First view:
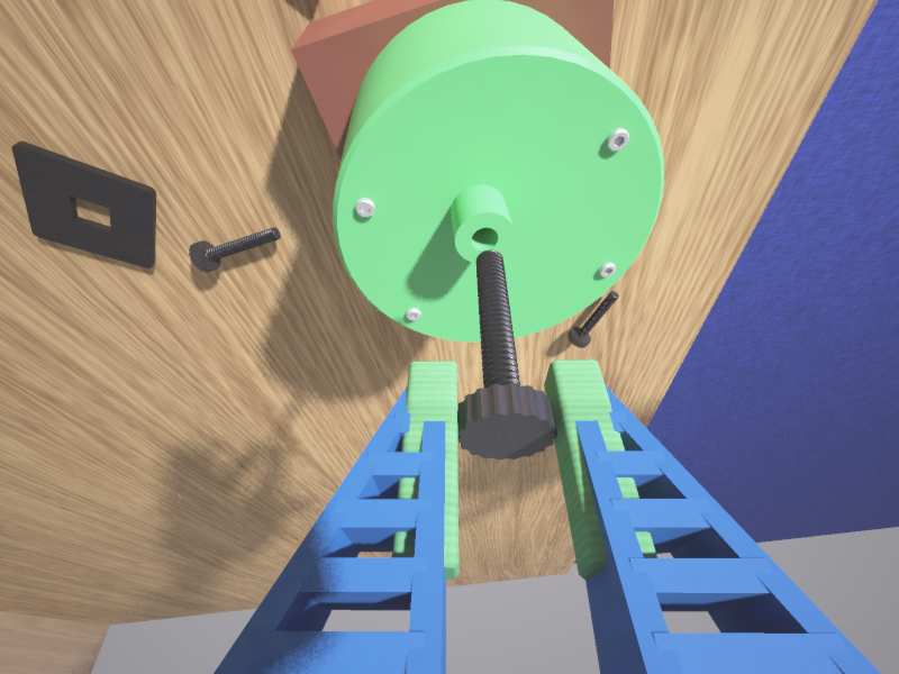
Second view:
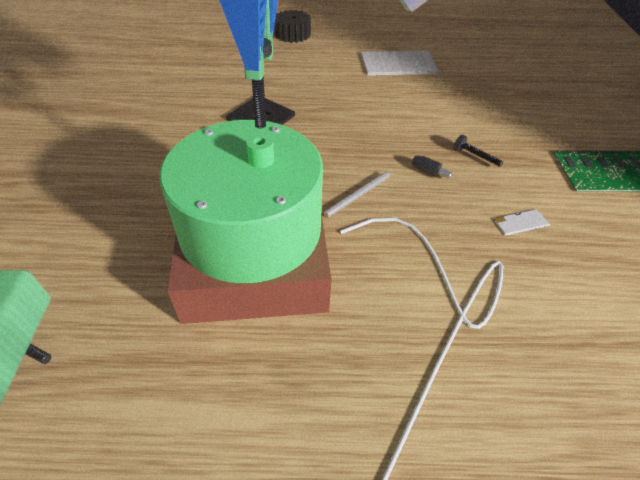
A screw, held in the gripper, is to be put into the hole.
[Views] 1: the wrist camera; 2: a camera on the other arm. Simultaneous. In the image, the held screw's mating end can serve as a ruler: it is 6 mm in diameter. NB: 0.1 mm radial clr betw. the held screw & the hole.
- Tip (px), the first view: (489, 260)
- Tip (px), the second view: (260, 126)
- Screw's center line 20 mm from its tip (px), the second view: (258, 88)
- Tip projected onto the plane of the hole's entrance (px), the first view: (483, 235)
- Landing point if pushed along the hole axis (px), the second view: (261, 141)
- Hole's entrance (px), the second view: (259, 141)
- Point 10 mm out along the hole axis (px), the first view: (491, 266)
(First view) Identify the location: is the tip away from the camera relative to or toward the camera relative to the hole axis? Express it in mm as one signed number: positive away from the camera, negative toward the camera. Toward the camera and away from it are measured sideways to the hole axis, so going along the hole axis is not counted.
-1.2
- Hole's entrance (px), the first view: (484, 239)
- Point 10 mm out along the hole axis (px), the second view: (258, 124)
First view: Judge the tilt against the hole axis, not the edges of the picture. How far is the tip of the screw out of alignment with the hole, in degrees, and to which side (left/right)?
5 degrees, right
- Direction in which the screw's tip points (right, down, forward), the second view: [-0.03, 0.72, 0.69]
